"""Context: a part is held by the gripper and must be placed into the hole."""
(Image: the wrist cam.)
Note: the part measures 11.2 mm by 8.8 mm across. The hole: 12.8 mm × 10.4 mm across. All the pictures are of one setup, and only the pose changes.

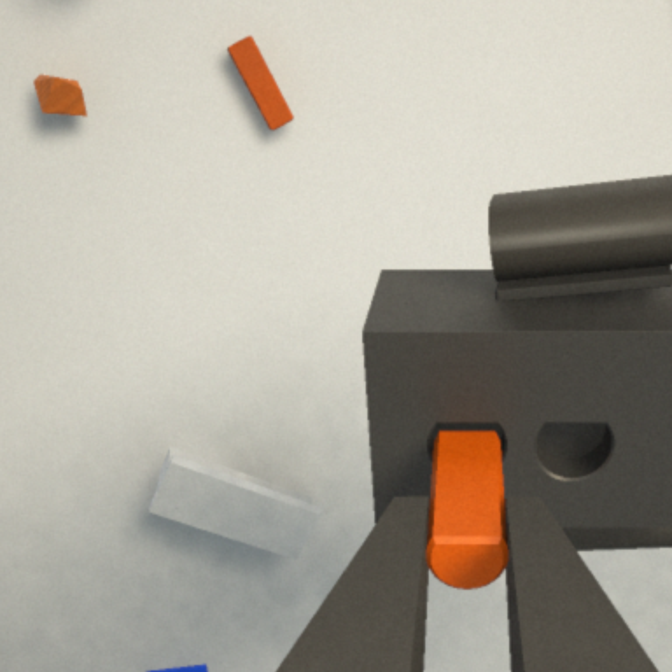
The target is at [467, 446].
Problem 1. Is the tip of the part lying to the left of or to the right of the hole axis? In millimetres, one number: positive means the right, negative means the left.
0.0
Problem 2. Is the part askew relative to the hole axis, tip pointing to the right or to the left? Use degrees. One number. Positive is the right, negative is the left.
0.0
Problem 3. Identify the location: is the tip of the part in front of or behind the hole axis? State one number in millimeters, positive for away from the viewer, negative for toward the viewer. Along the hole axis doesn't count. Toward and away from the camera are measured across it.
0.0
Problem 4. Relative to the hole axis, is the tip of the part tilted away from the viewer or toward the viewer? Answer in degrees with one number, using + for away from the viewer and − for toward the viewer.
0.0

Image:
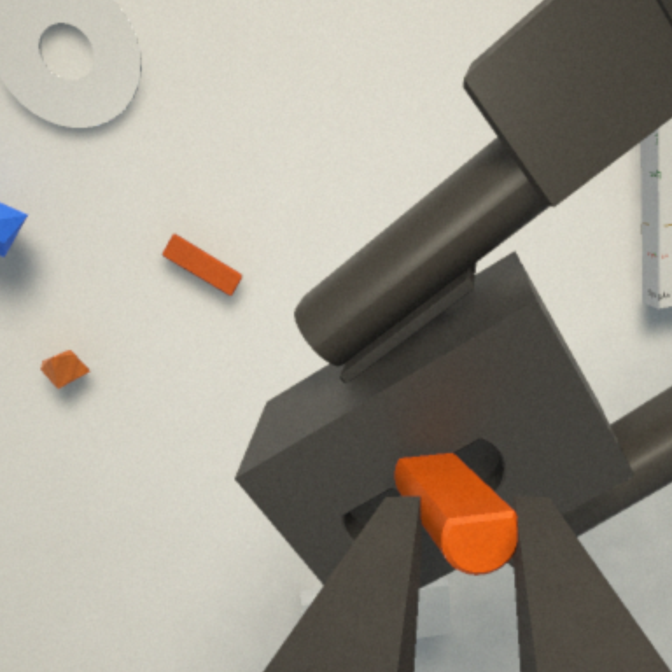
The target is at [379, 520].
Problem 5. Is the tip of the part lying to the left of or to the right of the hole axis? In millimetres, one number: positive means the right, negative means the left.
7.7
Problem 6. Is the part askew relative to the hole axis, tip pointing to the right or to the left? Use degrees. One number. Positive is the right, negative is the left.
-12.5
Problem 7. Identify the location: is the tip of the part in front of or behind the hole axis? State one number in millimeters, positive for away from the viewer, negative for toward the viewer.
-10.6
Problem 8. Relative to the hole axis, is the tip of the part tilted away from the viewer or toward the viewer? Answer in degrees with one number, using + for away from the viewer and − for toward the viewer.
11.5

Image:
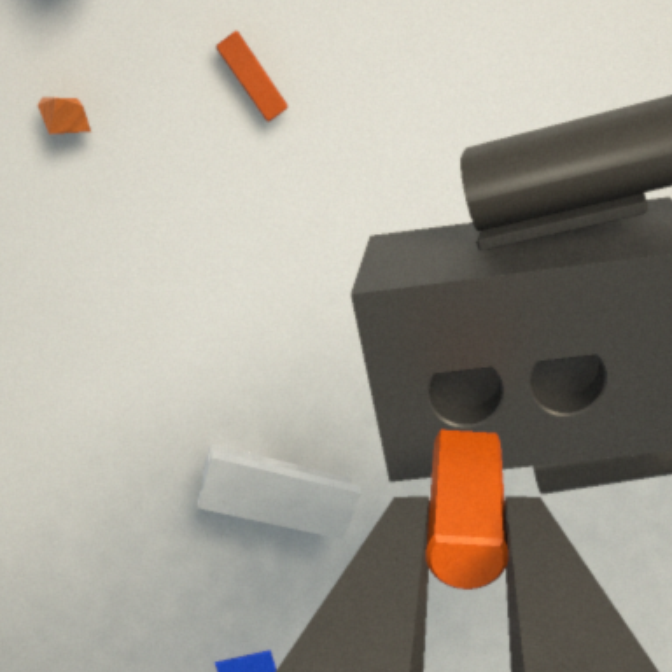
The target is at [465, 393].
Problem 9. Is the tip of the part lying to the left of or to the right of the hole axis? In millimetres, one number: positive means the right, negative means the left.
0.2
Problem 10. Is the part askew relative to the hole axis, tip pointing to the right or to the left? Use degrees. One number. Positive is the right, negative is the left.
0.3
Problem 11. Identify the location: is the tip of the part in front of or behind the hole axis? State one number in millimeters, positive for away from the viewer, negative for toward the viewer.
5.0
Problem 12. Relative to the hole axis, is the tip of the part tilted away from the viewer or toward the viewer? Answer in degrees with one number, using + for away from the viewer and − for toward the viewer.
1.7

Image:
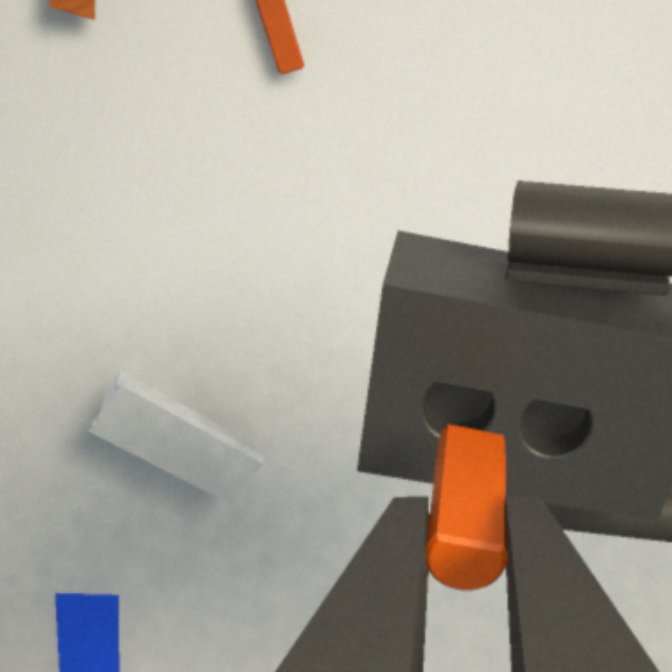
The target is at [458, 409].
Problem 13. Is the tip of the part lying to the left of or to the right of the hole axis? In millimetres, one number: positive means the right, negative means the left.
2.4
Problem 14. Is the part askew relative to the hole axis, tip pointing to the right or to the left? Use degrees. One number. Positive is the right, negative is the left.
1.5
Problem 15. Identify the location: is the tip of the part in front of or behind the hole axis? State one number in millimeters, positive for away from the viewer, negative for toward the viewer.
0.7
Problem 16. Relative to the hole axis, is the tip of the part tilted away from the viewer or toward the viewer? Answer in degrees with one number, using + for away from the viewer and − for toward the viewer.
-0.4

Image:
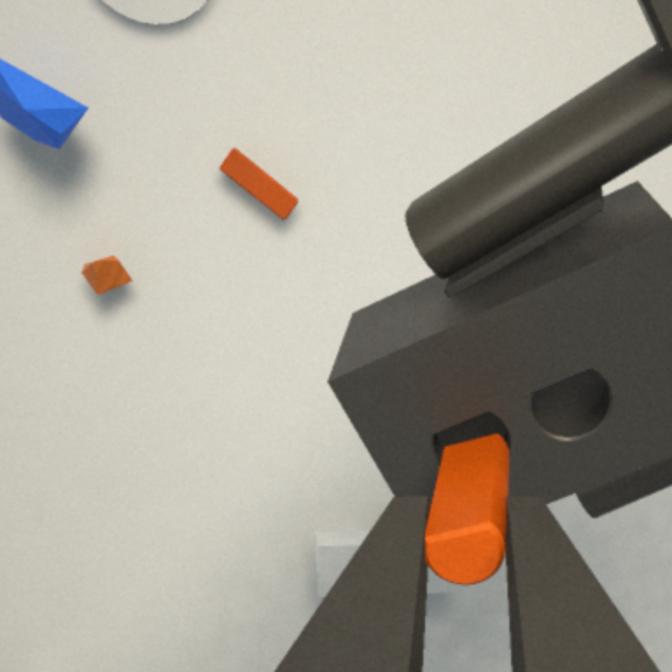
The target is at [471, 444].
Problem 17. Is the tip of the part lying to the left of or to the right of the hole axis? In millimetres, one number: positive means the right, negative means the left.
0.9
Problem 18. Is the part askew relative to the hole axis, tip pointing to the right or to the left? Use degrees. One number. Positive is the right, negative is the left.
3.5
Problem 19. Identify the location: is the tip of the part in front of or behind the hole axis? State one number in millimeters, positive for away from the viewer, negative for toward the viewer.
1.9
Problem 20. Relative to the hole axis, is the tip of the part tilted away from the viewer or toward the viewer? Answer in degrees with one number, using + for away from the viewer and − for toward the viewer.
4.7

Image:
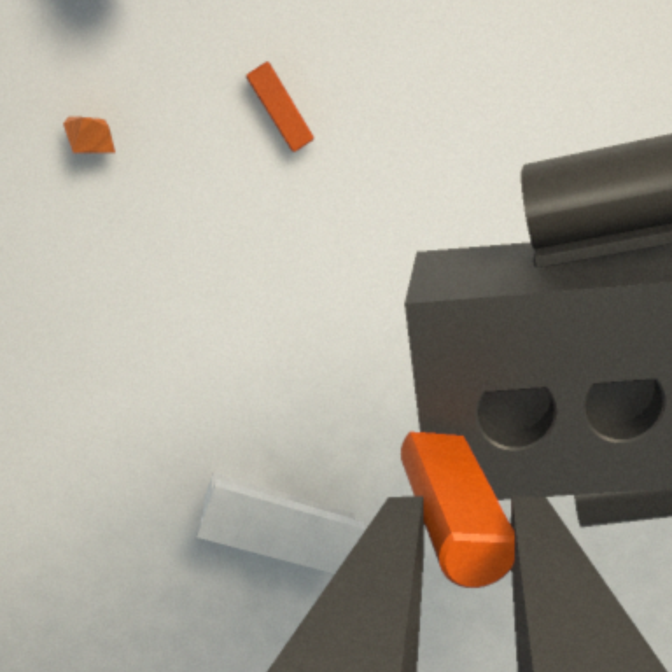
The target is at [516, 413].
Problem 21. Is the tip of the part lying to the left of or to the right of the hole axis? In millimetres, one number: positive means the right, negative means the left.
-14.0
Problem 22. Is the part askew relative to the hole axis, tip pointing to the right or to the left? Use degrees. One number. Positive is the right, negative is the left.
-13.5
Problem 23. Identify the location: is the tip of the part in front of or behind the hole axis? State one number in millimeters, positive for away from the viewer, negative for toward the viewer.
5.2
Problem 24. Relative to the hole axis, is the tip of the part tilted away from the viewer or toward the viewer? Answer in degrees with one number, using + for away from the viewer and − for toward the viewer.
-1.4

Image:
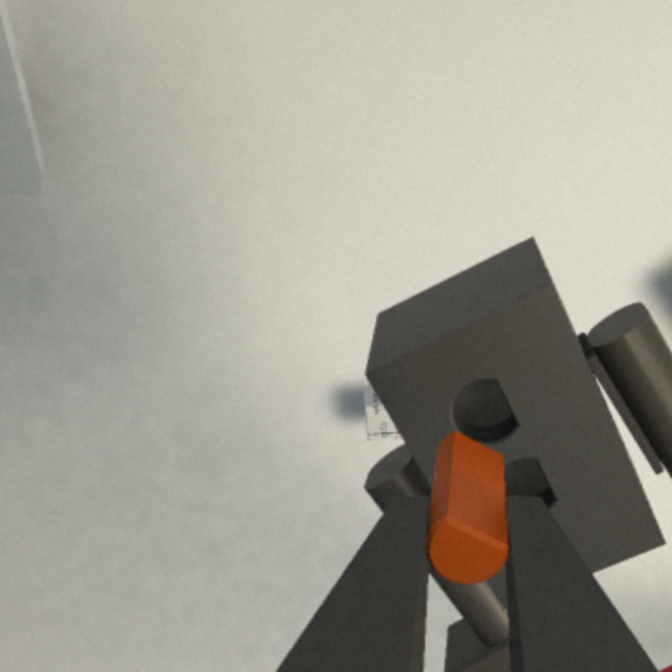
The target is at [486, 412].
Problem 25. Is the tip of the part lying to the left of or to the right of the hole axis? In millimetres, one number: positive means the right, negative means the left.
-3.6
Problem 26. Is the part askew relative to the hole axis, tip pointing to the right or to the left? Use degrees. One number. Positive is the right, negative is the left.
2.0
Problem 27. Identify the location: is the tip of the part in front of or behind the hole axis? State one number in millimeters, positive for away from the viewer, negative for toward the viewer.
1.4
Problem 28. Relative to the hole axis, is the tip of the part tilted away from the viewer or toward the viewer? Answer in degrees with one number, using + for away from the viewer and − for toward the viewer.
5.0
